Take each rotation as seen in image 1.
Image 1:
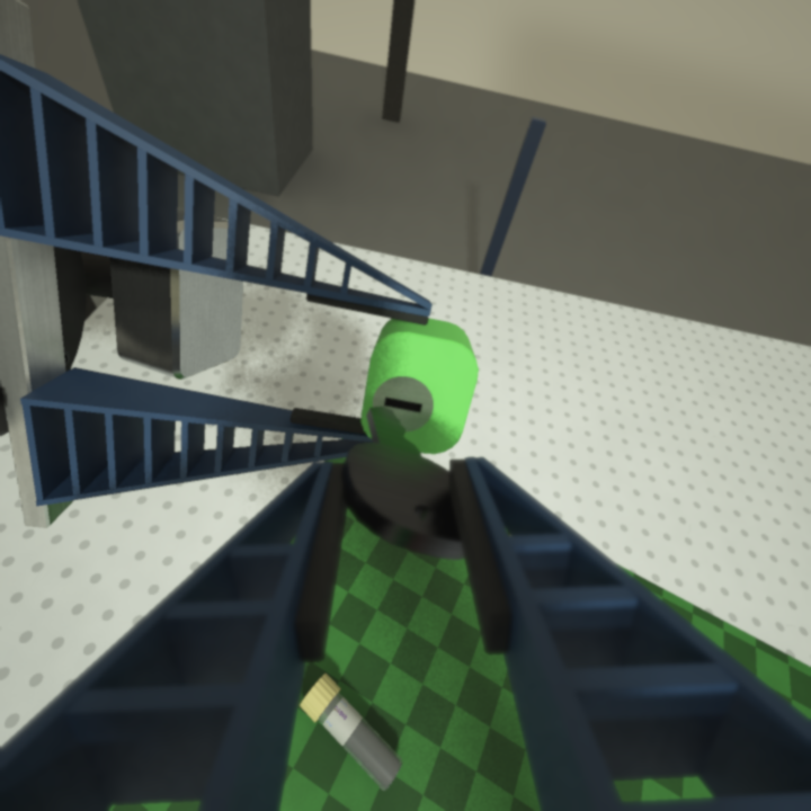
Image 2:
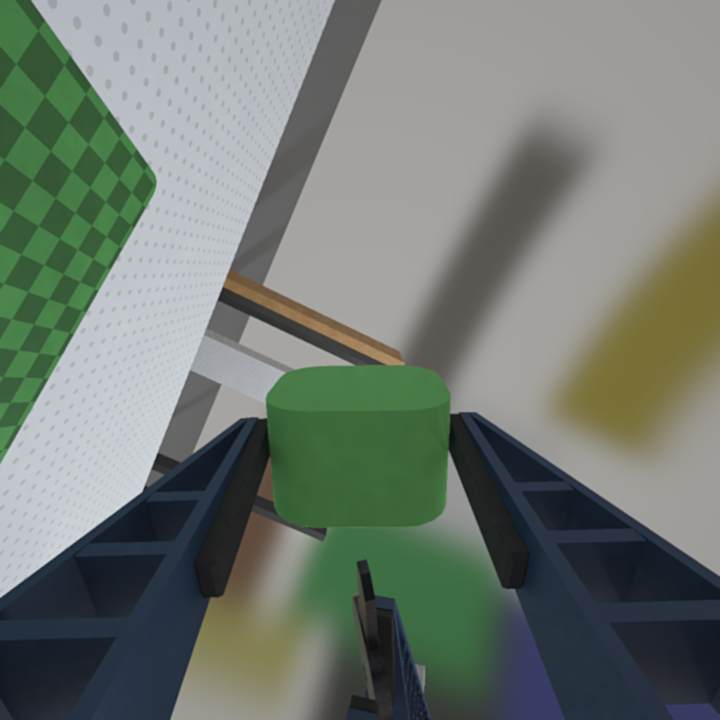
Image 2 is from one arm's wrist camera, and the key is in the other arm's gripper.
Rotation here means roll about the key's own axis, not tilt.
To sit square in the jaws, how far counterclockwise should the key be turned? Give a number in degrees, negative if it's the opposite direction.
26
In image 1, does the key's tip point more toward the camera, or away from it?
away
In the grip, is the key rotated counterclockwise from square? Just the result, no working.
no
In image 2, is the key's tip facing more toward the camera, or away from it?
toward
